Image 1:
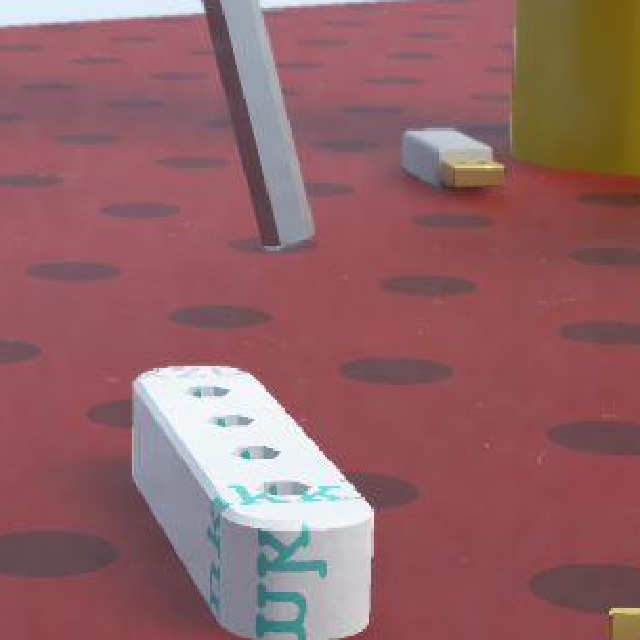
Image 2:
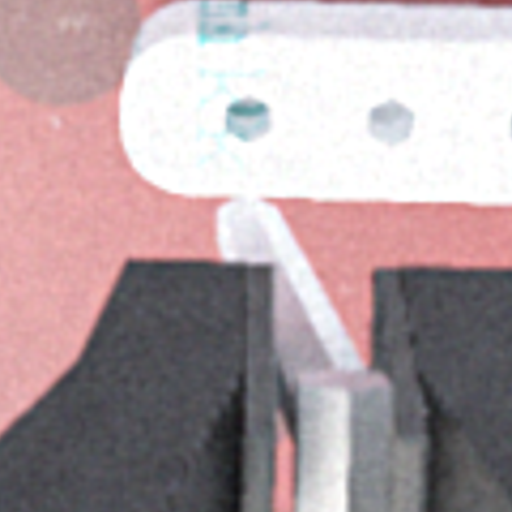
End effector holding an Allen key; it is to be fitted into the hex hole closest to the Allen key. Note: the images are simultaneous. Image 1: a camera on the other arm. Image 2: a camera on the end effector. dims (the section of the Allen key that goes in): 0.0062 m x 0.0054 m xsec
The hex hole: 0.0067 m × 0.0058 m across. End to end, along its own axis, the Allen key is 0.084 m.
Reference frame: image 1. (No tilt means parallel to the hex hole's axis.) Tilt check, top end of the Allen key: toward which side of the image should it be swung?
Right
